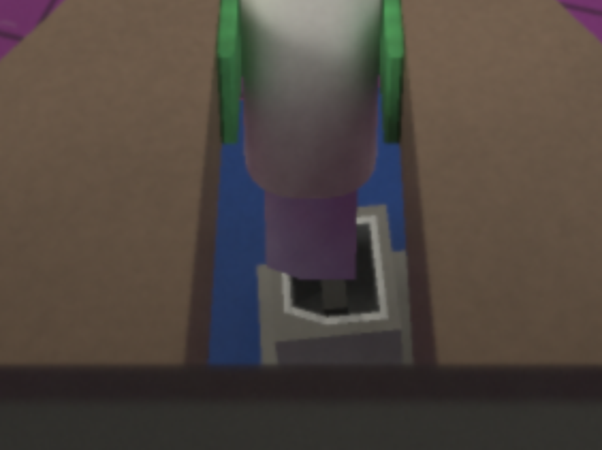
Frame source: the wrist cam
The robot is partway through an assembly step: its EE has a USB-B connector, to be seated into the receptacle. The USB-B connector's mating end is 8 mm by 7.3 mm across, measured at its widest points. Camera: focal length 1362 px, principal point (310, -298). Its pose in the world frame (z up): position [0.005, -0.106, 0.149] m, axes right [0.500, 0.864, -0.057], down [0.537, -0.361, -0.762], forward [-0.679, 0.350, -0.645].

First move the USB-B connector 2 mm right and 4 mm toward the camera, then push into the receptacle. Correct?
No. That move goes the wrong way. Swing the USB-B connector's top 4° left and 9° toward the camera, pivoting on its tip. Turn it 4° counterclockwise, as seen from its top. Shift the USB-B connector 2 mm right and 4 mm away from the camera. Then guide it straight in.
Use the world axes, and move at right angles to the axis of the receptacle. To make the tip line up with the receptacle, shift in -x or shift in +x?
-x
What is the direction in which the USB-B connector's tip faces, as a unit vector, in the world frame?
[0.12, -0.13, -0.98]
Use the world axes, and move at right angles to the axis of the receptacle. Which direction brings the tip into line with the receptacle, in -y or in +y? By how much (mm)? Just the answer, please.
+y, 3 mm
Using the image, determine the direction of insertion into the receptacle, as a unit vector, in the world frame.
[0.00, 0.00, -1.00]
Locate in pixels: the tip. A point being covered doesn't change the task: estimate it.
(310, 240)
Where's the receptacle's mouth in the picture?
(332, 270)
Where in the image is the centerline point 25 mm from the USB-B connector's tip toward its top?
(310, 20)
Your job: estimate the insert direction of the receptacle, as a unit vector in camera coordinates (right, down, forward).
[0.06, 0.76, 0.64]
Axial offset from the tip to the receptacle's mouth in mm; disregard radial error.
13 mm
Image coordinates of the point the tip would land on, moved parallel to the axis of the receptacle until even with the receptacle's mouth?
(318, 313)
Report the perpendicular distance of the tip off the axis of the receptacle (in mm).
4 mm
